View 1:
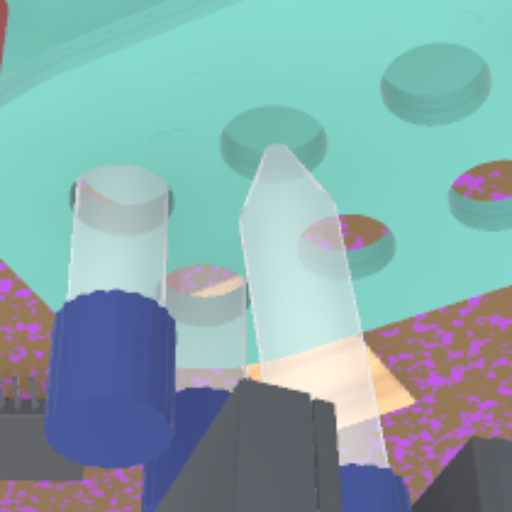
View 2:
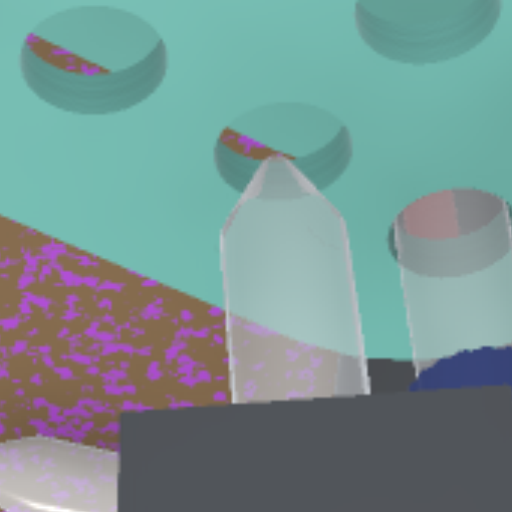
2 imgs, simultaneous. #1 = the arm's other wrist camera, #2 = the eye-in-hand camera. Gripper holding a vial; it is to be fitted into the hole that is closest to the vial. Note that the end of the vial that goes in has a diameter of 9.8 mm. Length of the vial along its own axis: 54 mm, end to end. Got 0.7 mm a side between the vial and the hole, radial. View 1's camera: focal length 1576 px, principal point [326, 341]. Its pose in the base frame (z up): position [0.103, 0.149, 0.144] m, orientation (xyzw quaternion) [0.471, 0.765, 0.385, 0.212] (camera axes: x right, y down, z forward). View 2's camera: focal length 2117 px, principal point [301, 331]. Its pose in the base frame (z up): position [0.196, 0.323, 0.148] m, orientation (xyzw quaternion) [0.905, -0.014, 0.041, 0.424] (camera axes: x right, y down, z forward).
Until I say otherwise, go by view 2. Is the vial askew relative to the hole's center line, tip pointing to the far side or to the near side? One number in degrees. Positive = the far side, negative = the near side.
7
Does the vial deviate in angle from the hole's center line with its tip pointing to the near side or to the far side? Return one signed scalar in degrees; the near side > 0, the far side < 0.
-7
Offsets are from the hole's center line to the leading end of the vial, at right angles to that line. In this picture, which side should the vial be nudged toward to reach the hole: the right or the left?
It should be nudged toward the right.
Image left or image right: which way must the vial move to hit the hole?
Image right
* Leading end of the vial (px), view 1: [276, 151]
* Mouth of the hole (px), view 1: [273, 145]
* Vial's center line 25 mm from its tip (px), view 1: [311, 350]
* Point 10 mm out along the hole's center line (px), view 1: [275, 217]
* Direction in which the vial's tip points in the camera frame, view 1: [-0.15, -0.81, 0.57]
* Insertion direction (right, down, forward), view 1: [-0.04, -0.79, 0.61]
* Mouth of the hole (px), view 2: [283, 152]
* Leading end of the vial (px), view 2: [276, 167]
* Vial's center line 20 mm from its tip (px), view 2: [294, 339]
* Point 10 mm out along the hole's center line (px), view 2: [293, 244]
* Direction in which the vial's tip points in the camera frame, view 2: [-0.08, -0.68, 0.73]
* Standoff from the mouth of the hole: 1.6 mm
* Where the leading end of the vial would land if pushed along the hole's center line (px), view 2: [274, 153]
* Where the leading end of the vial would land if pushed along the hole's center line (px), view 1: [276, 140]
